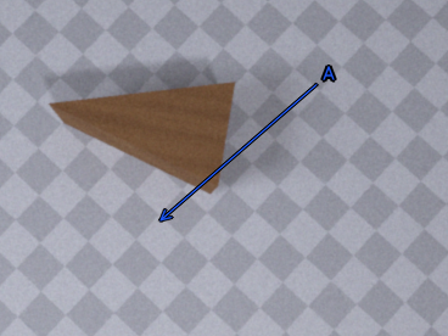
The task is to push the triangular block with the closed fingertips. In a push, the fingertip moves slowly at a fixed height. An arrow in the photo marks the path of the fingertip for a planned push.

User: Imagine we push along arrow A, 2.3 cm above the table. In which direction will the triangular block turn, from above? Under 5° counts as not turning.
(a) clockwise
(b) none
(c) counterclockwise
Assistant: a
